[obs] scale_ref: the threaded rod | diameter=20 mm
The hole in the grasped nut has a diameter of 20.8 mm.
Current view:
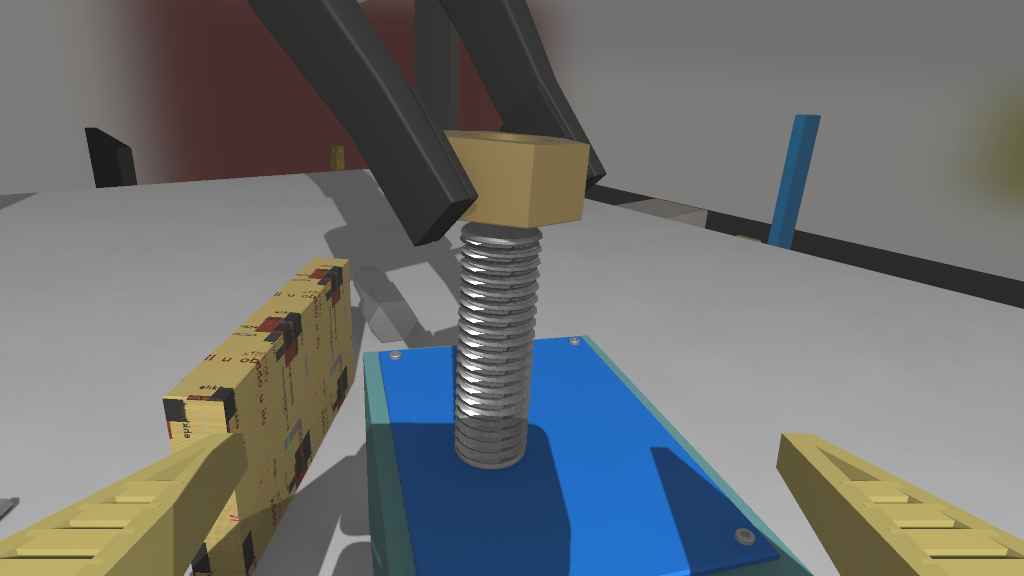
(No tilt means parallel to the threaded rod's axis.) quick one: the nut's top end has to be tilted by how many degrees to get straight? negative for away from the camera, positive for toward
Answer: +2°
